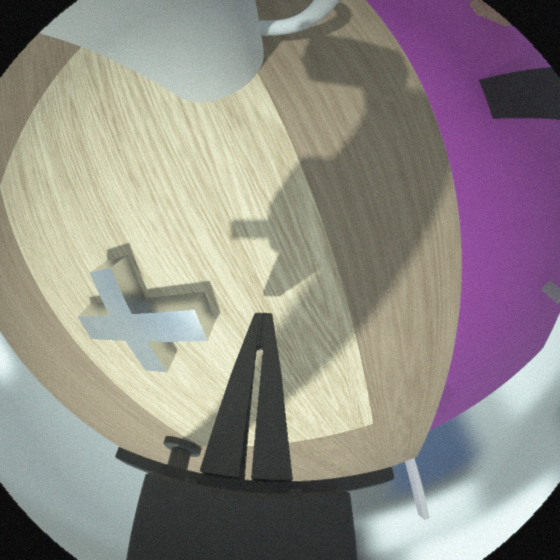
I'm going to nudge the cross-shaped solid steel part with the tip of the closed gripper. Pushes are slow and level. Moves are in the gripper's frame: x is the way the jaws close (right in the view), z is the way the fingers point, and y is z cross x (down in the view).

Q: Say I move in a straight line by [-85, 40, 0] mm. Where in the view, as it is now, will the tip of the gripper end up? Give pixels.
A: [170, 345]

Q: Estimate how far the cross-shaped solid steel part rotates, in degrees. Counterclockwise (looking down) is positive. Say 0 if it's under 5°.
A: -18
